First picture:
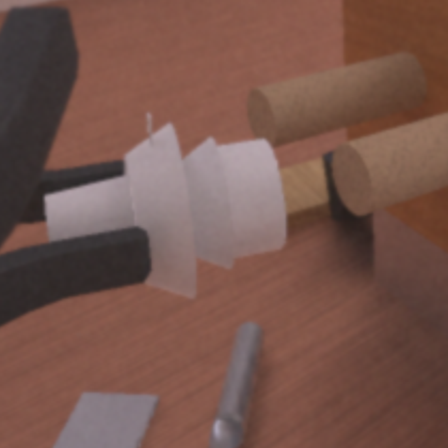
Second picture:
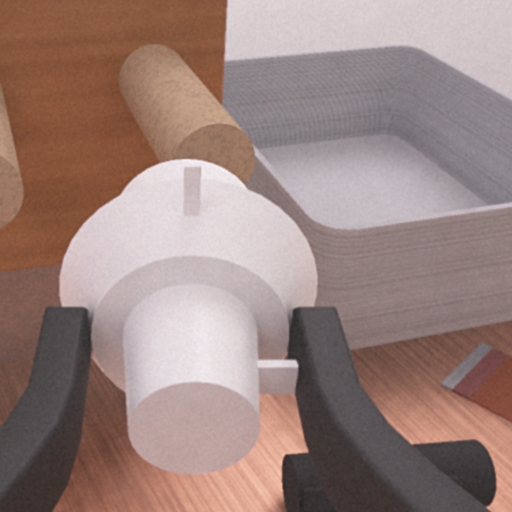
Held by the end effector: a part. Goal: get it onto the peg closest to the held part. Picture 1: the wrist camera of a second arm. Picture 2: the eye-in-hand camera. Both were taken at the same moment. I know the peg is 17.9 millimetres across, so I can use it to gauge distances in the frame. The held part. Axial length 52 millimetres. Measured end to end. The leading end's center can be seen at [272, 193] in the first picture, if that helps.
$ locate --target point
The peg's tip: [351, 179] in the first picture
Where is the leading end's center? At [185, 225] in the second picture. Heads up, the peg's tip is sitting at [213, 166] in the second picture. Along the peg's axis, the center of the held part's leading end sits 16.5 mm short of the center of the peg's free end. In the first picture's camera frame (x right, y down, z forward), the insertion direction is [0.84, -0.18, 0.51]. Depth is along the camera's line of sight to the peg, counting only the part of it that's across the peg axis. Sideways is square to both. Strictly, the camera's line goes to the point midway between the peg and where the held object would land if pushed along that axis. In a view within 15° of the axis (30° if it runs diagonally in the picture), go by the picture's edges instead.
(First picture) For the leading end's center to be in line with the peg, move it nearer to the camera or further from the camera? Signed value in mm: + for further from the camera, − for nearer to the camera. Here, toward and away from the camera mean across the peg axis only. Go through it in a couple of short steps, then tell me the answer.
The first picture: leading end at [272, 193], peg at [351, 179]
The second picture: leading end at [185, 225], peg at [213, 166]
Let g be the gap along the axis, d the offset away from the first picture's camera, and s the offset downward in the first picture
s ≈ -2.6 mm
In the first picture it looks 19.5 mm out along the axis: 0.88 g + 0.48 d = 19.5
In the second picture it looks -10.5 mm across the axis (right is positive): -1.0 d - 0.06 s = -10.5
Solving: g = 16.3 mm, d = 10.7 mm
Answer: -10.7
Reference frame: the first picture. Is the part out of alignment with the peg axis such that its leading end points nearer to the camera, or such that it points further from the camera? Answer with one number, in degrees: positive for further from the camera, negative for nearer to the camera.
-12
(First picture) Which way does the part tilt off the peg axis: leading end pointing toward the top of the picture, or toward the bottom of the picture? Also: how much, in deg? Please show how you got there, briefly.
Leading end at [272, 193]
50 mm back along its center line: [58, 231]
If it were straight, that would be at [67, 257]
The difference has a component of 28.6 px toward the top of the picture
At about 4.57 px/mm, that's 28.6 / 4.57 = 6.3 mm
Its back end leans asin(6.3 / 50) = 7° that way, so its leading end points toward the bottom of the picture
Answer: down, 7°
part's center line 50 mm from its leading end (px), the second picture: [193, 420]
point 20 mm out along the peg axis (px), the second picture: [246, 212]
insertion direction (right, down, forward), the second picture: [-0.25, -0.59, 0.77]
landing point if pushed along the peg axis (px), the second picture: [163, 185]
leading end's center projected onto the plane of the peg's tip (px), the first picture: [329, 175]
